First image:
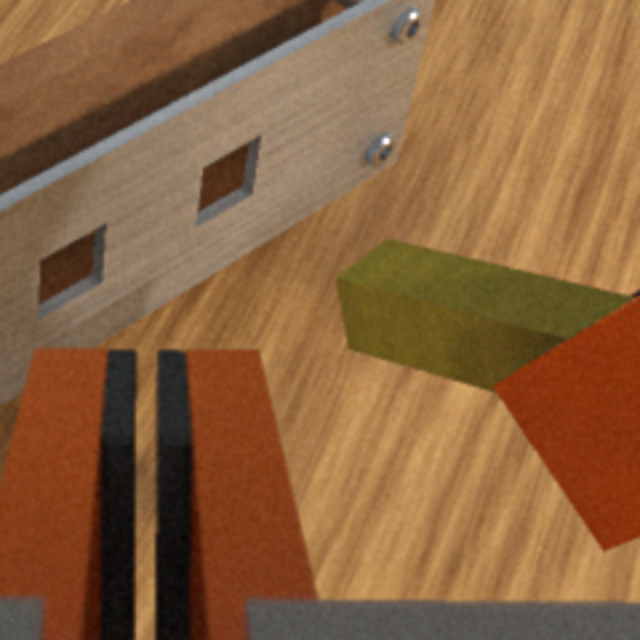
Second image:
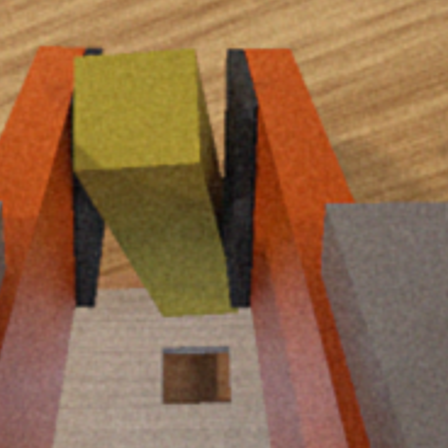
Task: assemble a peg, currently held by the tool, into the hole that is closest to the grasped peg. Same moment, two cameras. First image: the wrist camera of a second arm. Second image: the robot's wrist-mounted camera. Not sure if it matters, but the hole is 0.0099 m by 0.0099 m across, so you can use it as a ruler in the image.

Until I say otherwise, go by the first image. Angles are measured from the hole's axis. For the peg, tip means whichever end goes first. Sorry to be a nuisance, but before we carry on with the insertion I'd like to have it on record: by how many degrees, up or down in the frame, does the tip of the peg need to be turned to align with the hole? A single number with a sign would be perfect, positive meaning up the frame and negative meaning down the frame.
+18°
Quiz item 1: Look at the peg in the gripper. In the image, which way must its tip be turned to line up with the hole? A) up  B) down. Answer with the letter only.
A
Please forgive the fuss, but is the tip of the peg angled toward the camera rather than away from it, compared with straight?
No
